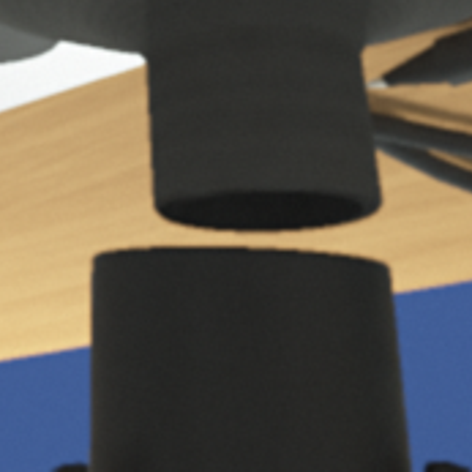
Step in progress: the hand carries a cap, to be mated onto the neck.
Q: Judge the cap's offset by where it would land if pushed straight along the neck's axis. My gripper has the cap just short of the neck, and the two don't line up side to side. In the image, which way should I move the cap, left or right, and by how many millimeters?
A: Right, 2.7 mm
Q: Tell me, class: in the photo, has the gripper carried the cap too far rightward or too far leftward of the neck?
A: It has carried it too far leftward.
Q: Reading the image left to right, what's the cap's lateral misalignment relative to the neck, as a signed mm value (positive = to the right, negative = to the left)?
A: -2.7 mm
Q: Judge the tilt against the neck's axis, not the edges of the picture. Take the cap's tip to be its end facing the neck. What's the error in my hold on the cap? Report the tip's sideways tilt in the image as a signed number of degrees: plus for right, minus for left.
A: 2°
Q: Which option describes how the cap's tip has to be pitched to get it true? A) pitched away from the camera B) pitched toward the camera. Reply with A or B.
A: A
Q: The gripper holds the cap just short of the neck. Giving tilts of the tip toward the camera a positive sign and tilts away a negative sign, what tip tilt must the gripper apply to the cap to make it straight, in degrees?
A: -4°
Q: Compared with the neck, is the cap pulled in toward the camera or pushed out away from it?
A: Pushed out
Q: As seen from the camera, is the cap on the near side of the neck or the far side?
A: far
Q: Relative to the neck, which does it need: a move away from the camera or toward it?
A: toward
